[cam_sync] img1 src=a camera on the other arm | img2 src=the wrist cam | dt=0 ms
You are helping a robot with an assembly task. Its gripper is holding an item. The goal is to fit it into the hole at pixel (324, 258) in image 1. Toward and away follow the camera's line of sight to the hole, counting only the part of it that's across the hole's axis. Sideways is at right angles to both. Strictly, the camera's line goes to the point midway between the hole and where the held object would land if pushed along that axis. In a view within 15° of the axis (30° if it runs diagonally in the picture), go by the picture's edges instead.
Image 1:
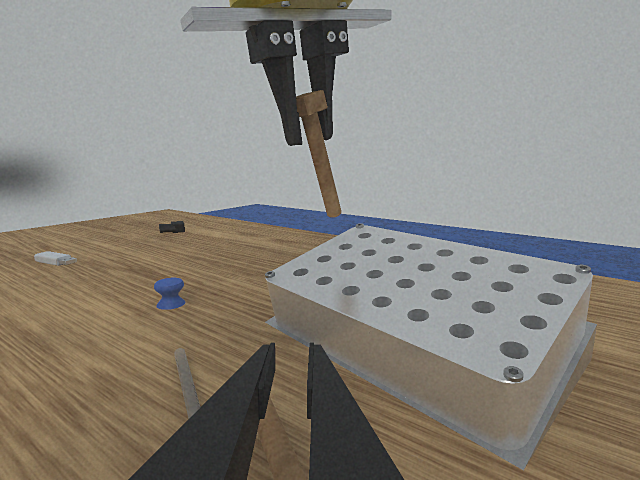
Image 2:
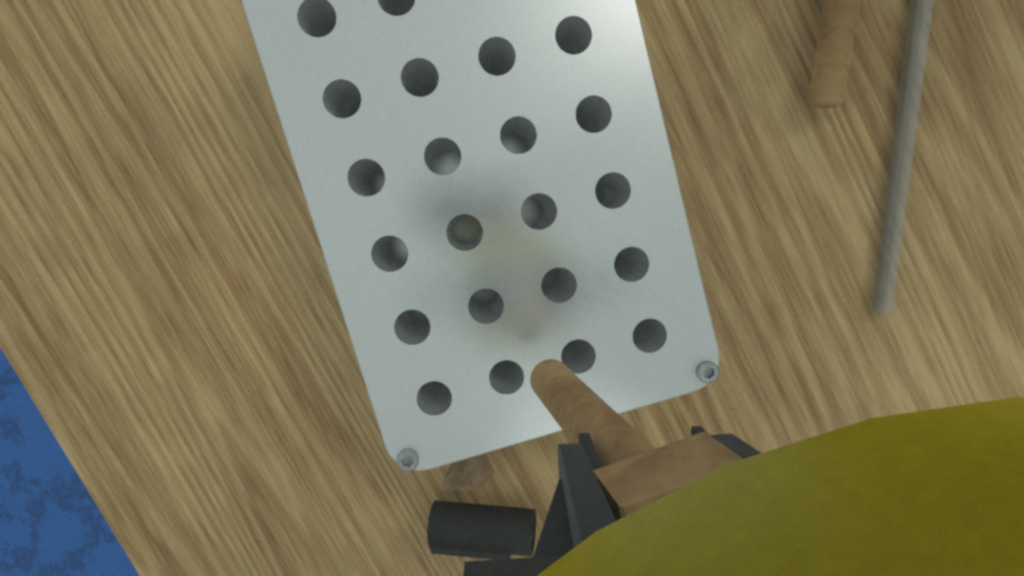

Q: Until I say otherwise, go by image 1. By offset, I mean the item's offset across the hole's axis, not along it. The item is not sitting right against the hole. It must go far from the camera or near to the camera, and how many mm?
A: Near to the camera, by 4.1 mm.

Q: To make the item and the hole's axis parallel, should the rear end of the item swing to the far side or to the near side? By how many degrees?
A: far side, 3.1°

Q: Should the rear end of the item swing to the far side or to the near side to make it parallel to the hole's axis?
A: far side

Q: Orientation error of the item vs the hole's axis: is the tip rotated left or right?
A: right
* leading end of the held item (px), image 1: [334, 215]
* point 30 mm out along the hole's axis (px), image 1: [317, 219]
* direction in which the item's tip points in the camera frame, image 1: [0.25, 0.87, 0.42]
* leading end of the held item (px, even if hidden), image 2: [548, 377]
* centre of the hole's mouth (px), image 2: [578, 356]
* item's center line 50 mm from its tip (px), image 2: [615, 451]
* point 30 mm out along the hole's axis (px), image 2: [598, 383]
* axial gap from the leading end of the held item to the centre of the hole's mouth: 30.0 mm
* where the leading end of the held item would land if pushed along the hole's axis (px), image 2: [536, 351]
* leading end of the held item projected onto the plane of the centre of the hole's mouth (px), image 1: [340, 253]

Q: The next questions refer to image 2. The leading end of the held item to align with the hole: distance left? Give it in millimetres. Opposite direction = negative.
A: -10.1

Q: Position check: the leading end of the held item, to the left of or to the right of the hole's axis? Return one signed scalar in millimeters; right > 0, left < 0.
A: -10.1

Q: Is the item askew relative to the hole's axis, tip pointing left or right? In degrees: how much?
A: left, 5.5°
